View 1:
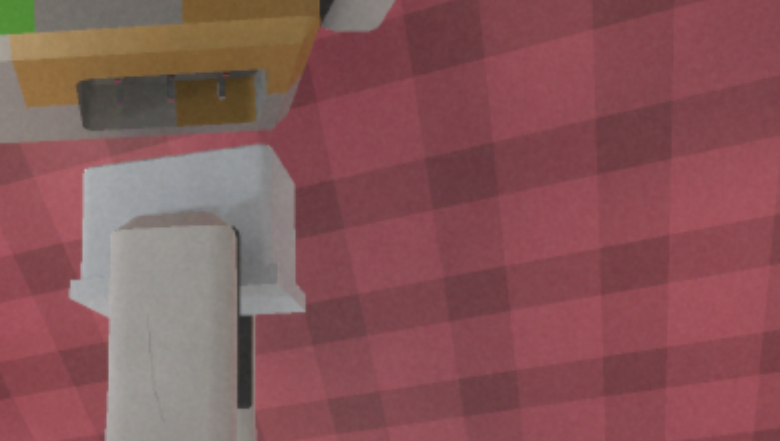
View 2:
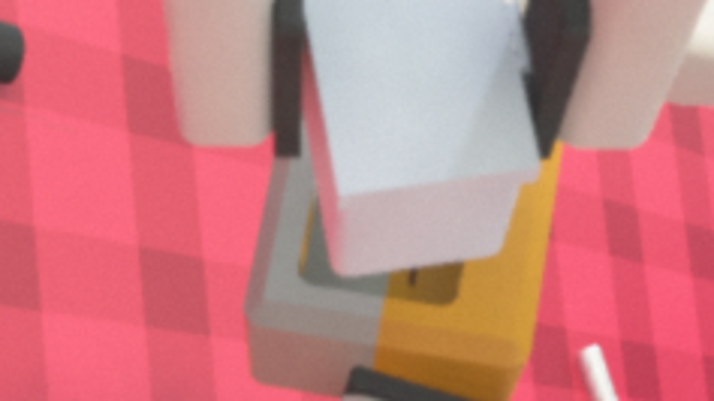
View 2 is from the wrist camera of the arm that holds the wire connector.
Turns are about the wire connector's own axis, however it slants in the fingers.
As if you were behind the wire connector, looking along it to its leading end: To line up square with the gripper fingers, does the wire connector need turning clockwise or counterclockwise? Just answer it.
clockwise
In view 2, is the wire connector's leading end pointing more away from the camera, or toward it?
away
